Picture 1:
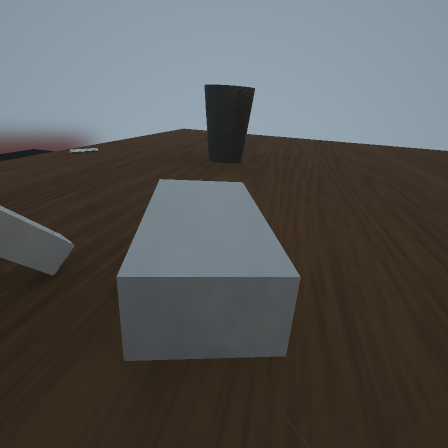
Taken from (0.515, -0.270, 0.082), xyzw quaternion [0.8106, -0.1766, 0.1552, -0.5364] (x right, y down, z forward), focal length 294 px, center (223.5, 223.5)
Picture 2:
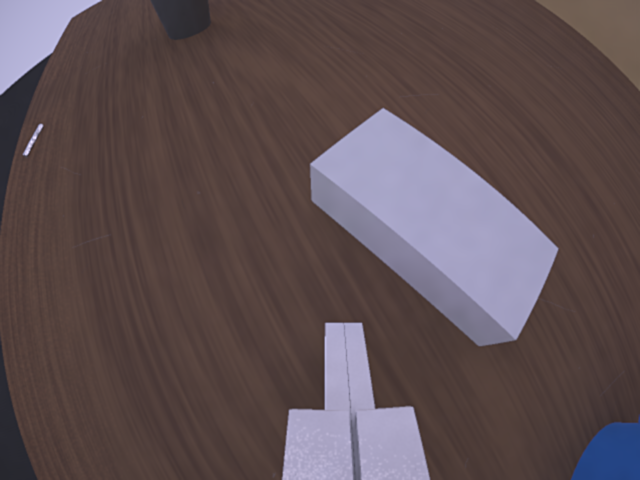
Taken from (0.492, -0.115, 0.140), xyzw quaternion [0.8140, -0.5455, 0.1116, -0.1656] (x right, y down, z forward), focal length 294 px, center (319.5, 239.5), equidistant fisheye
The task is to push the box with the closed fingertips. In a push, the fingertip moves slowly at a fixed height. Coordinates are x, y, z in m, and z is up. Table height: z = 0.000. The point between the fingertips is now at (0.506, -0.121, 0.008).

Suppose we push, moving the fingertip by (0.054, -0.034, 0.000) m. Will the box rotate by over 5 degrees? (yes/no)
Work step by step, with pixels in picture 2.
The push goes from (342, 334) to (441, 256).
In picture 2, it goes mostly right.
The center of mass is at (436, 222). Projected to the push's height, it's at (431, 229).
The push's line passes below the center of mass.
Pushing right, below the center of mass, turns it counterclockwise.
Answer: yes
